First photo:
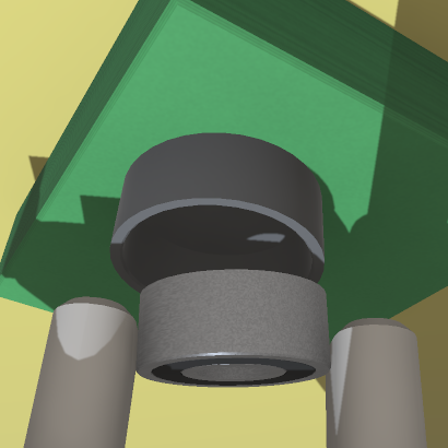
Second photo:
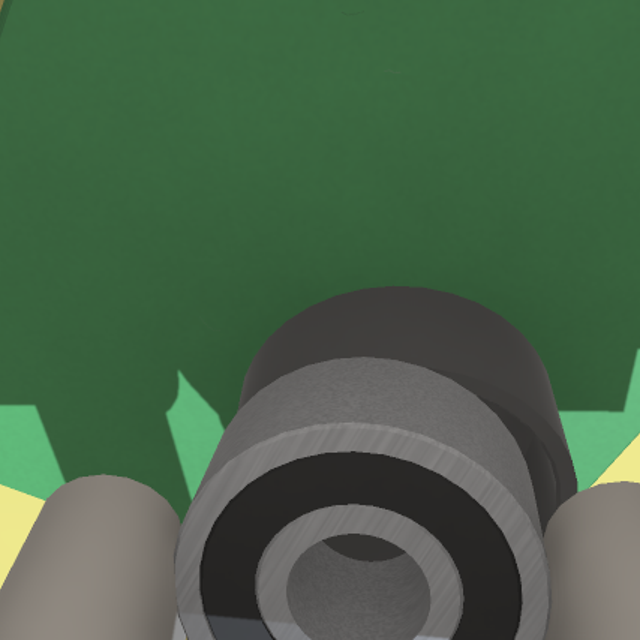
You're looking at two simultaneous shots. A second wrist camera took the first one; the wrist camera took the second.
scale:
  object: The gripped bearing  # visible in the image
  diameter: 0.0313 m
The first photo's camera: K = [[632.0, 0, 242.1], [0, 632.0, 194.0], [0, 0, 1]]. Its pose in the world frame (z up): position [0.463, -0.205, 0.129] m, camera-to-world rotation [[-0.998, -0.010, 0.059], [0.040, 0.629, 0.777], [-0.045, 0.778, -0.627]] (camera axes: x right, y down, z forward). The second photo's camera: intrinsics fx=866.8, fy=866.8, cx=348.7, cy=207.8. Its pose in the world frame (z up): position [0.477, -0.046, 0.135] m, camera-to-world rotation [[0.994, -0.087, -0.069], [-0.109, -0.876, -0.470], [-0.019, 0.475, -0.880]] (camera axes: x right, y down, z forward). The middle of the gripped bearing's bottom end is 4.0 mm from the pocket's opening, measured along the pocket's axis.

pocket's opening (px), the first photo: (217,264)
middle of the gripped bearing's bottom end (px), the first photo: (233,298)
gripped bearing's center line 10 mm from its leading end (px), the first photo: (233,358)
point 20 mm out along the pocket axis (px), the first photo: (207,378)
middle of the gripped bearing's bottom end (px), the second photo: (368,508)
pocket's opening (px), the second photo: (399,506)
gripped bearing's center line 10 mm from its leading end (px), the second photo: (360,577)
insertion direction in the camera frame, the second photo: [0.02, -0.48, 0.88]
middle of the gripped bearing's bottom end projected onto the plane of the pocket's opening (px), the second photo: (368,477)
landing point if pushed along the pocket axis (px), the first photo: (234,278)
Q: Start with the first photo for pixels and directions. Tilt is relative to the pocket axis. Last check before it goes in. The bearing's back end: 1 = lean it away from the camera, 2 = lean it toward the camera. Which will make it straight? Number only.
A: 2
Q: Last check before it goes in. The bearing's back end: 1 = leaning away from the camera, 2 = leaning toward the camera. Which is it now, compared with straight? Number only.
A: 1
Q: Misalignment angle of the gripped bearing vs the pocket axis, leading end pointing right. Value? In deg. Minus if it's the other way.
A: -4
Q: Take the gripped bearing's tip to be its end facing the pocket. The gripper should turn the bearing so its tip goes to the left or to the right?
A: So the tip goes to the right.
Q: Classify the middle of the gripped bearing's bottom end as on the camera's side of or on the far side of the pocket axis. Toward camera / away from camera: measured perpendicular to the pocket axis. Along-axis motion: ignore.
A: far side
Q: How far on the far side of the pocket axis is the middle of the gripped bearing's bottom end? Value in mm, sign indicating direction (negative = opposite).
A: 4
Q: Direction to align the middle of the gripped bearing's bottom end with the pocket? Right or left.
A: left
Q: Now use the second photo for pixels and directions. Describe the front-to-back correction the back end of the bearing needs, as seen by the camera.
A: Leaning away from the camera
